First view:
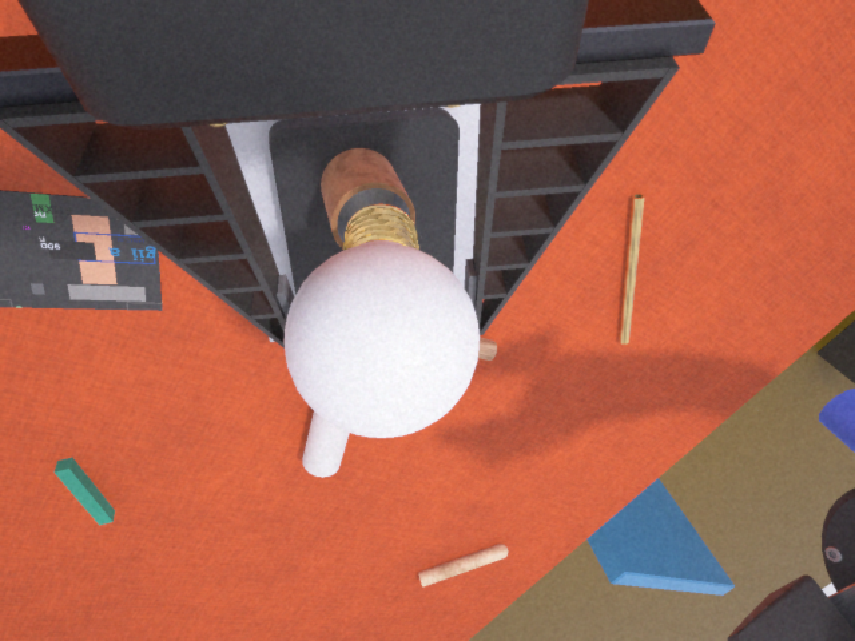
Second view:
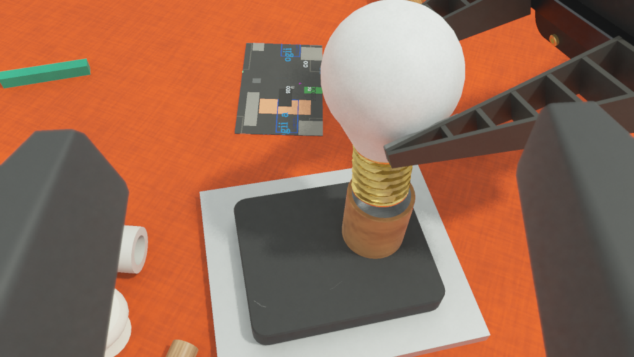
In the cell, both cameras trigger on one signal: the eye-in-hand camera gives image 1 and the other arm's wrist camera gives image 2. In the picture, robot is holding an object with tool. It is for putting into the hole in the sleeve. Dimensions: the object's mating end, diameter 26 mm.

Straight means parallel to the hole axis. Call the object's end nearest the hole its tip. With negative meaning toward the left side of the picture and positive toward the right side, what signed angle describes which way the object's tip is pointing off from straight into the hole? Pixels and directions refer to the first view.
+10°
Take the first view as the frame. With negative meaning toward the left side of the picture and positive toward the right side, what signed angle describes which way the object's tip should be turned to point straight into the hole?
-10°
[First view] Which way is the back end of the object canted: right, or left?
It's canted left.
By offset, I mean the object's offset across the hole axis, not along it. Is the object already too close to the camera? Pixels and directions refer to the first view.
No
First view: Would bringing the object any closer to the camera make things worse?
No
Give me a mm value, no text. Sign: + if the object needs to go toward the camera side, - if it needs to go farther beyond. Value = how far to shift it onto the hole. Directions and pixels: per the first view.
2.1
